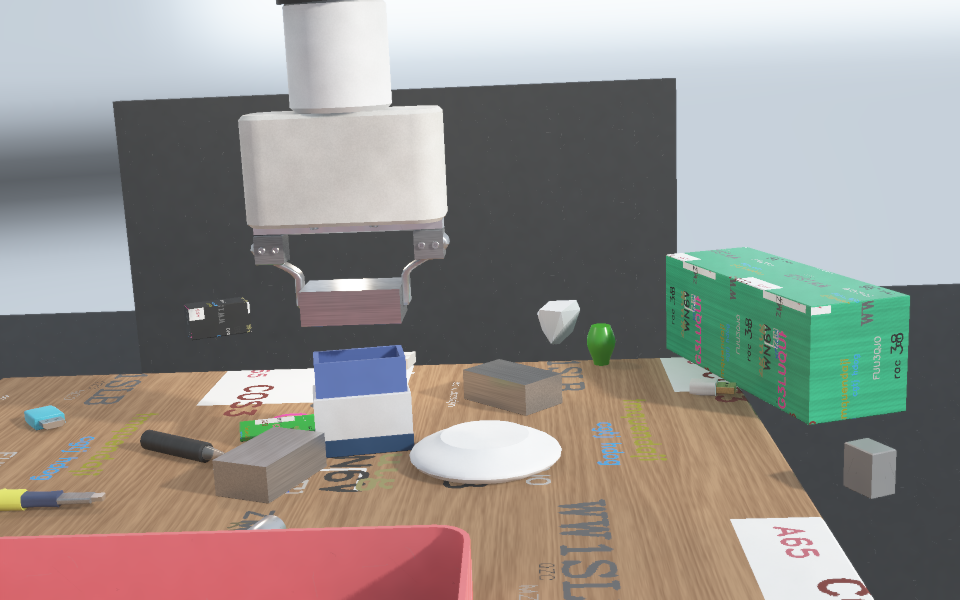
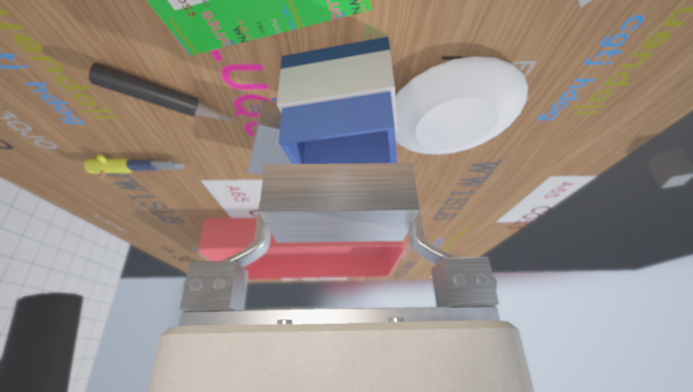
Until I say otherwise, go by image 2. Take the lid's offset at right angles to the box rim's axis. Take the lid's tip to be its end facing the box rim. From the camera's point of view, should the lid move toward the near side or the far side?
Toward the far side.
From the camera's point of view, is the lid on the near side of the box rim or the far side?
The near side.
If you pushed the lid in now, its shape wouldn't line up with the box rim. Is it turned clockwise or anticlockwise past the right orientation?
It's turned clockwise past it.
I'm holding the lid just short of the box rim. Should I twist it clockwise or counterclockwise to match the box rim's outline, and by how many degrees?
Counterclockwise, 11 degrees.
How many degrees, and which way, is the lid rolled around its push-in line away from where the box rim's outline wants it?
11° clockwise.
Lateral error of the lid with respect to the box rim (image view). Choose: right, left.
Left
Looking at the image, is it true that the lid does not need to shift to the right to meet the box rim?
No
